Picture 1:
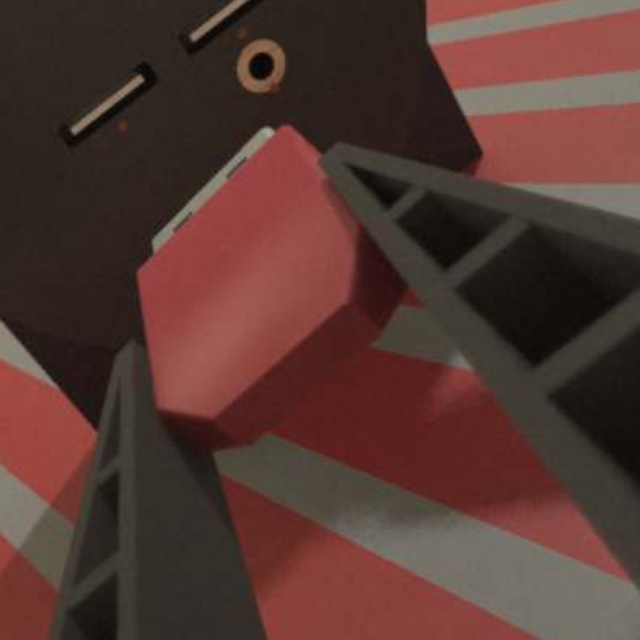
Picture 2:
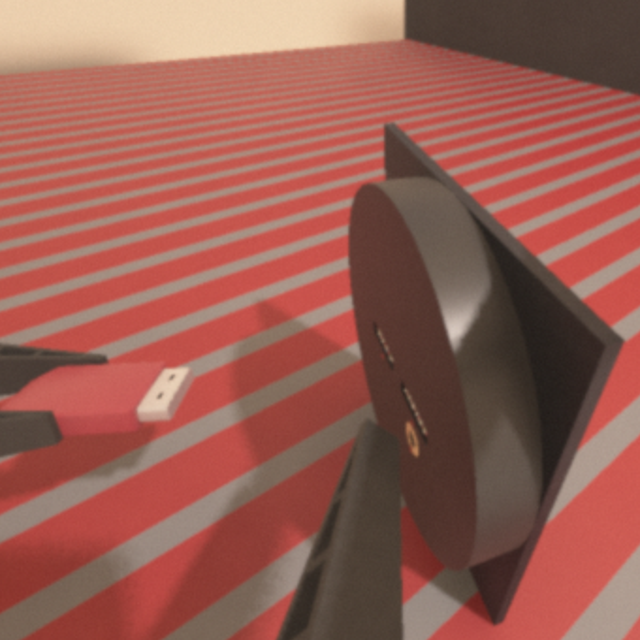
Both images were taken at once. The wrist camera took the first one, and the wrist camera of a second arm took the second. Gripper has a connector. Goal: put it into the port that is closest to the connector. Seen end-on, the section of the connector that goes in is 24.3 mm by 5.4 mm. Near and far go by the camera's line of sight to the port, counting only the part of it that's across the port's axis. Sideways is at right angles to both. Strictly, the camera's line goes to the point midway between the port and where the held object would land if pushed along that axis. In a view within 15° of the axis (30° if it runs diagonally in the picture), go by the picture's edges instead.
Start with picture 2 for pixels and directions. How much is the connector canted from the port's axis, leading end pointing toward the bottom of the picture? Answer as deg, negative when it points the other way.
10.0

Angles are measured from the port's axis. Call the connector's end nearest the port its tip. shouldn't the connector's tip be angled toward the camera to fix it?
no

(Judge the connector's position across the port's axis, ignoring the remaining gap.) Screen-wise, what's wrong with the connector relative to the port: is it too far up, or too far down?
It's too far down on the screen.

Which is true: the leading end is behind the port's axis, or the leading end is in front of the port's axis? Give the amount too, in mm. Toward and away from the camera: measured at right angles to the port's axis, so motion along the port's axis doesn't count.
4.6 mm behind

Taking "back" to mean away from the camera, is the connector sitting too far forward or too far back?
too far back

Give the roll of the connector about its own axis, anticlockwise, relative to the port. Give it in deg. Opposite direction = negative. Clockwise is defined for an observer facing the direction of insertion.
13.7
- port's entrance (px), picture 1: (108, 105)
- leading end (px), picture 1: (218, 196)
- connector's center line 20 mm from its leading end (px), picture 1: (241, 252)
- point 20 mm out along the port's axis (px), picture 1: (131, 117)
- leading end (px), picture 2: (181, 392)
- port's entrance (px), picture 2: (382, 344)
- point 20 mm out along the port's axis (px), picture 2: (328, 356)
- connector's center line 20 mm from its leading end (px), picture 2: (117, 396)
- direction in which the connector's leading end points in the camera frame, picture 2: [0.99, -0.04, 0.13]
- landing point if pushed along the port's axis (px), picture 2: (380, 347)
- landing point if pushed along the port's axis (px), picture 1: (108, 126)
